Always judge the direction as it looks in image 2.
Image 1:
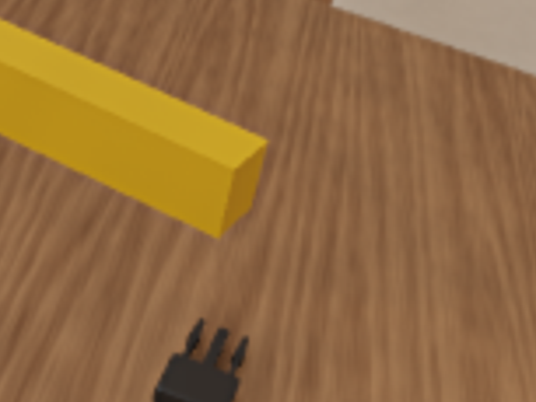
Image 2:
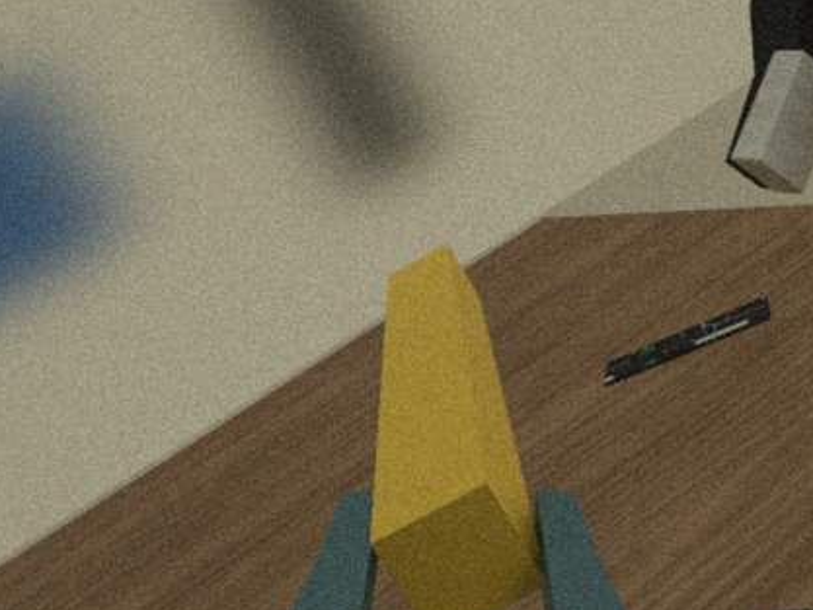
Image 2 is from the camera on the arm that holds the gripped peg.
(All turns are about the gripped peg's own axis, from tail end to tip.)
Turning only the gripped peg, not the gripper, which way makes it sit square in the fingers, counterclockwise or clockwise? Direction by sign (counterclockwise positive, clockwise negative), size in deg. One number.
-29.0

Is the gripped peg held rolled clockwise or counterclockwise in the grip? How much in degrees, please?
29.0° counterclockwise
